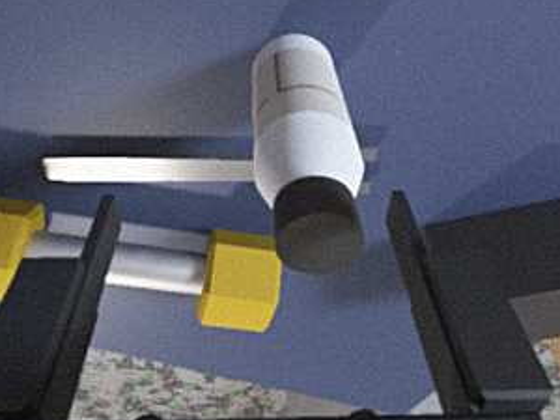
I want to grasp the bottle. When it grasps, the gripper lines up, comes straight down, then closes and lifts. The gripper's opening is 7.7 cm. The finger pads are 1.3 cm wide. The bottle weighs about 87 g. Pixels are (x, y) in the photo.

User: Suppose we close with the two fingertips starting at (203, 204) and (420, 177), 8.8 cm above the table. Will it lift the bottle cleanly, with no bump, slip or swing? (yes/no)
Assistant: yes
